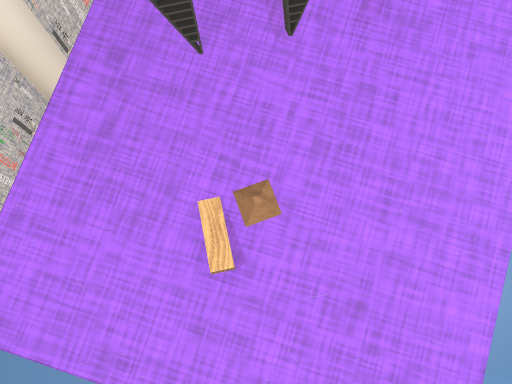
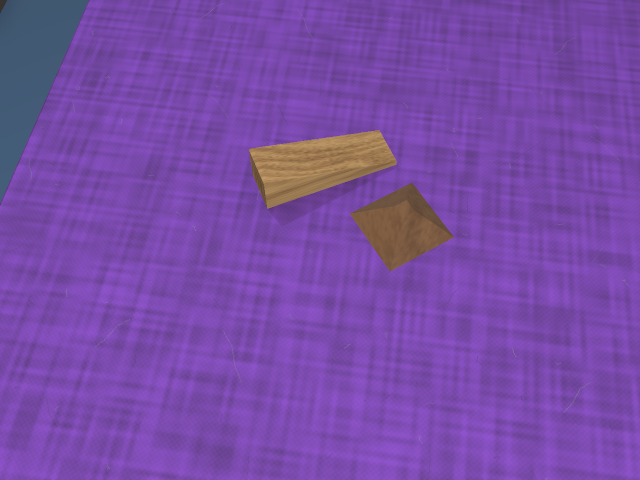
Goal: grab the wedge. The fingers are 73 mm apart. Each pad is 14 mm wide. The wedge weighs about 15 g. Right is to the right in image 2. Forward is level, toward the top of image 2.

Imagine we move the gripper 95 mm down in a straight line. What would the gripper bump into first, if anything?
Nothing
